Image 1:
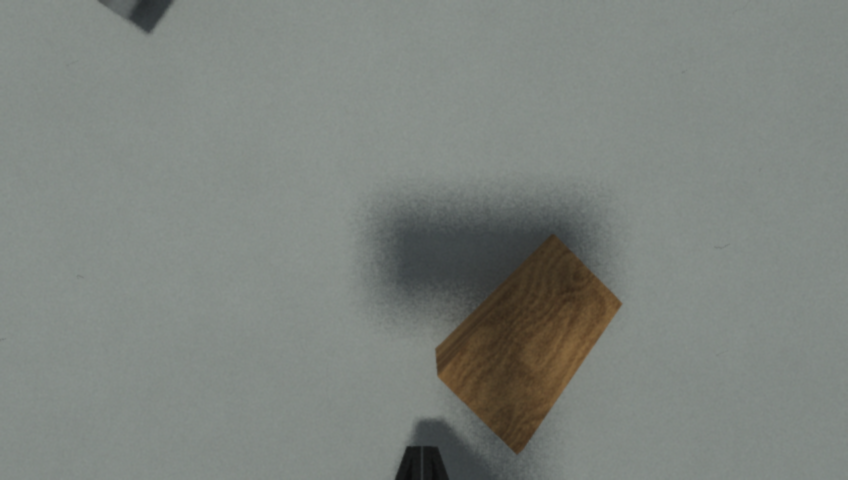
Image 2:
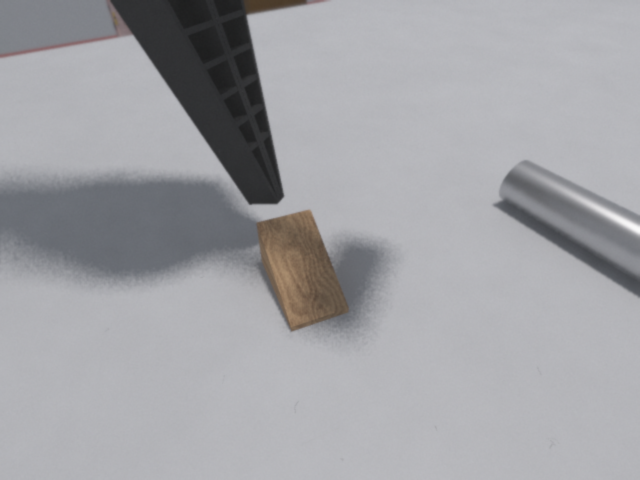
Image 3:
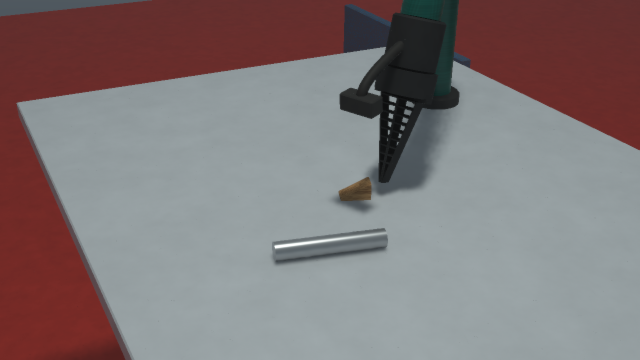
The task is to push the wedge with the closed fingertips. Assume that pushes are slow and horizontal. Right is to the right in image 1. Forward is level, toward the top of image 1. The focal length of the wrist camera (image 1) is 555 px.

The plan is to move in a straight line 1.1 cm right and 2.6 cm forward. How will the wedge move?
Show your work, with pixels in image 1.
The push goes from (421, 476) to (470, 365).
In image 1, it goes mostly up.
The center of mass is at (516, 348). Projected to the push's height, it's at (525, 361).
The push's line passes left of the center of mass.
Pushing up, left of the center of mass, turns it clockwise.
Answer: It slides, and turns clockwise by about 30° (seen from above).
